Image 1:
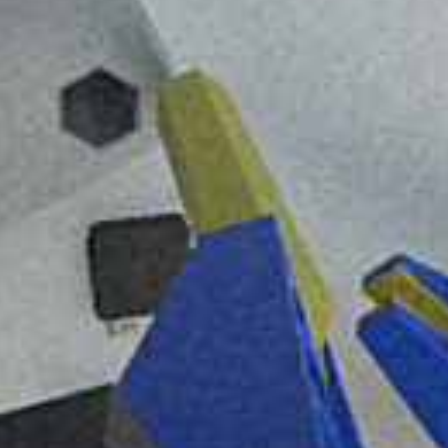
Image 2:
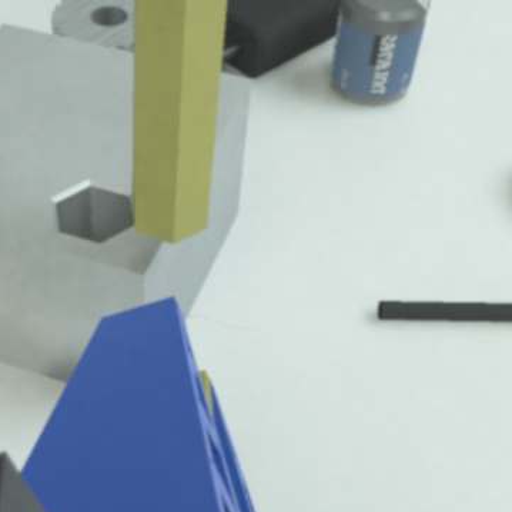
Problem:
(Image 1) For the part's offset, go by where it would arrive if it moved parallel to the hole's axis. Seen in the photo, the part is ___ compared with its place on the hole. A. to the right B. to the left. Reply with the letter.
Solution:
A
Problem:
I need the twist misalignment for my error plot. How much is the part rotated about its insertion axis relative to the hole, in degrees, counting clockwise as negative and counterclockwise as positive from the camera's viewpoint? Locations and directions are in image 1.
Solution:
-4°
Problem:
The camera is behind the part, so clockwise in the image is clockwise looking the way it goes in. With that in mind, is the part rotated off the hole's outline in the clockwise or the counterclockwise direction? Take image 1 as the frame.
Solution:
It's rotated off in the clockwise direction.
